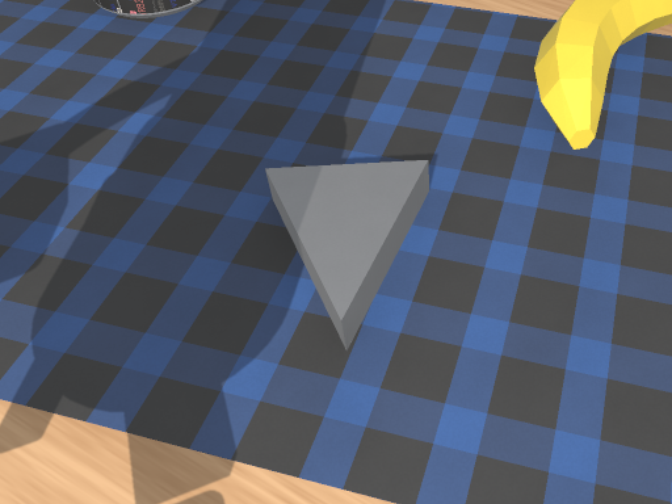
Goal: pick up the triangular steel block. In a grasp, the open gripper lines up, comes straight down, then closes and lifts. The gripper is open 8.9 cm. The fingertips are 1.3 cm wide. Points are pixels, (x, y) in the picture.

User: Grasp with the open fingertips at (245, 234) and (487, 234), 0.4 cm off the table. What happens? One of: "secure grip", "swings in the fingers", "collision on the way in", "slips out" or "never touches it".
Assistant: secure grip
